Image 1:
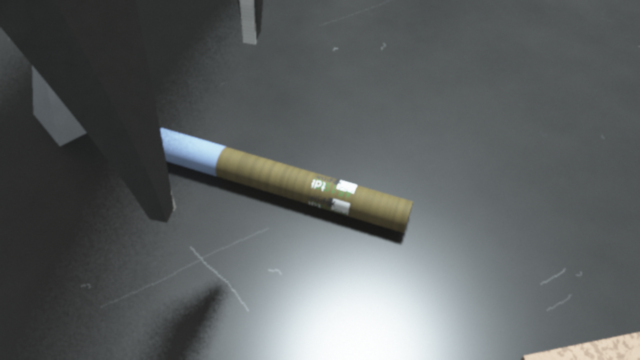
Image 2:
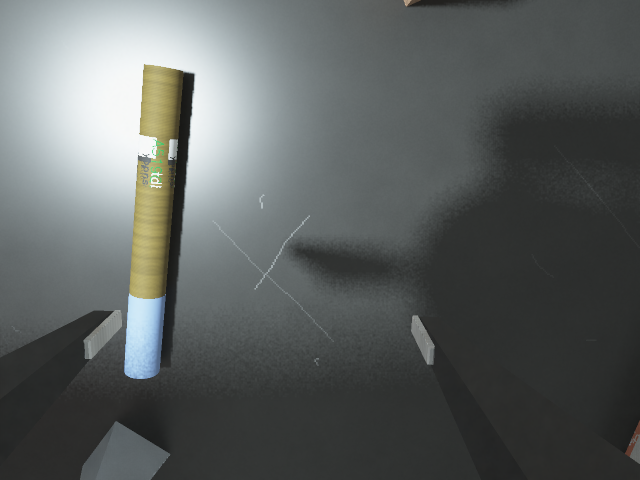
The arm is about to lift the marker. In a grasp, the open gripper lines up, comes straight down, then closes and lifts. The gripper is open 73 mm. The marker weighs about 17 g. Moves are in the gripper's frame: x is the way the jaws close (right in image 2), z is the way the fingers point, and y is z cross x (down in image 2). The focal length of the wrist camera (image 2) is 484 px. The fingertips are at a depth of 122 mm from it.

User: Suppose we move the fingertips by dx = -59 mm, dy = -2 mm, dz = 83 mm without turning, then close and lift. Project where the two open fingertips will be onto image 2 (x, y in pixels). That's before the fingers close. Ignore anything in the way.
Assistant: (53, 231) and (230, 235)

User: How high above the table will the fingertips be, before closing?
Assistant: 25 mm

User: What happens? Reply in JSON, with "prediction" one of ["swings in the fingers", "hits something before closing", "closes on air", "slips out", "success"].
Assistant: {"prediction": "closes on air"}
